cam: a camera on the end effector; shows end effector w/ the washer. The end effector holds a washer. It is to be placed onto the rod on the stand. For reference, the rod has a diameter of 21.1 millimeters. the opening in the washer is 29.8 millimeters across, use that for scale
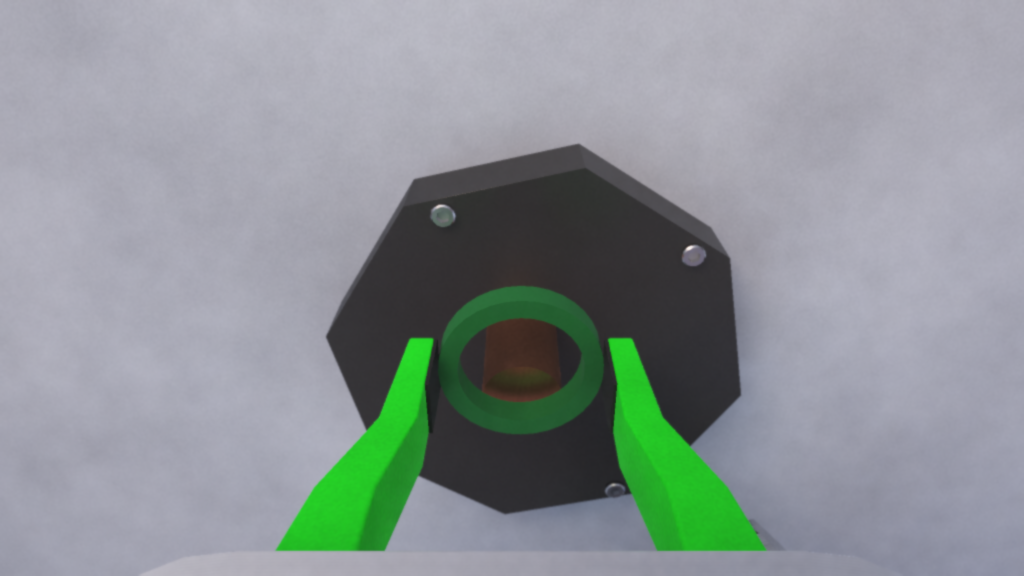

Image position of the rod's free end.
(522, 399)
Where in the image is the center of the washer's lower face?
(520, 354)
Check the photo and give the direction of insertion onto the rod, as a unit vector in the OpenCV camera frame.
[-0.01, -0.48, 0.88]
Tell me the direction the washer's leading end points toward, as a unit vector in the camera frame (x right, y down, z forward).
[-0.02, -0.49, 0.87]
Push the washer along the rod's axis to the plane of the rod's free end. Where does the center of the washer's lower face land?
(520, 345)
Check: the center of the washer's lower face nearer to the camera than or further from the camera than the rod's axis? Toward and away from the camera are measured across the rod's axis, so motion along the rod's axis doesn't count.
Nearer
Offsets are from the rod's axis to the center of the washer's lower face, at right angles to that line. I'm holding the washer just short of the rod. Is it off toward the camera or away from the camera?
It's off toward the camera.
